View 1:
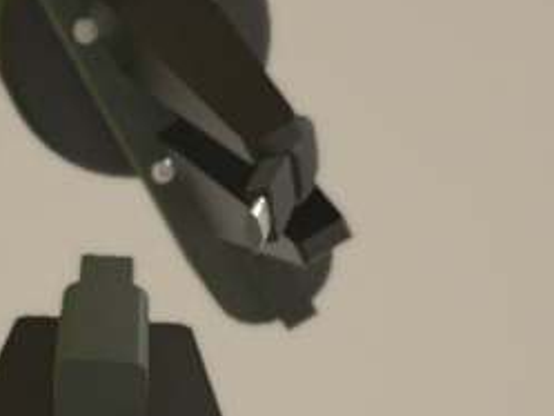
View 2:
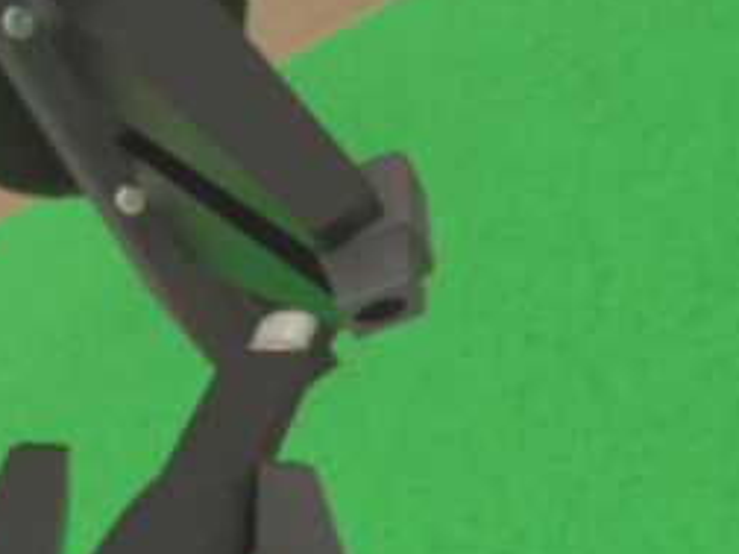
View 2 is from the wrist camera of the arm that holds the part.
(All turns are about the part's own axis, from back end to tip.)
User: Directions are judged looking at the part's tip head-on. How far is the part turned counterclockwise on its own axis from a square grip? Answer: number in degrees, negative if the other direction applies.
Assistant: -14.2

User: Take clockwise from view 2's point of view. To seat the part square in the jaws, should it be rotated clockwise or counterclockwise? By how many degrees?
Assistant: 14.2° clockwise

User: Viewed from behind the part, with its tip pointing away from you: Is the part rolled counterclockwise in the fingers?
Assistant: Yes
